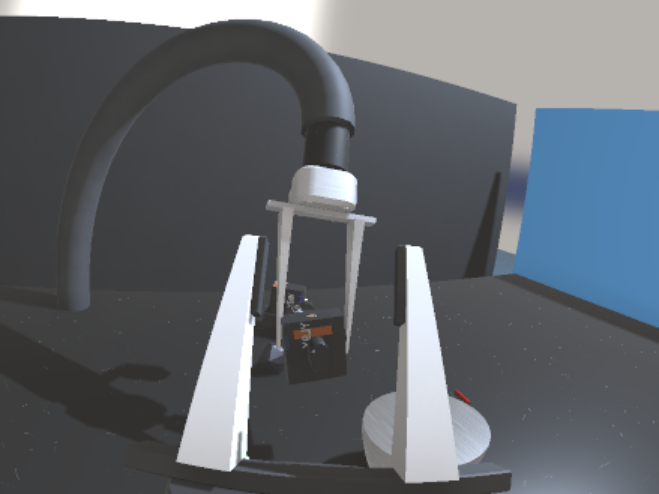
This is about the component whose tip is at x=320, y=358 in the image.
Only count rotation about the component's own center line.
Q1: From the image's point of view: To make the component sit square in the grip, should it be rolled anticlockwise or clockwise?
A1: Clockwise
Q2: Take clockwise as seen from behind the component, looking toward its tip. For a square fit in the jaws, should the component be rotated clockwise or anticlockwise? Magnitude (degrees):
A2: Anticlockwise, 13.8°
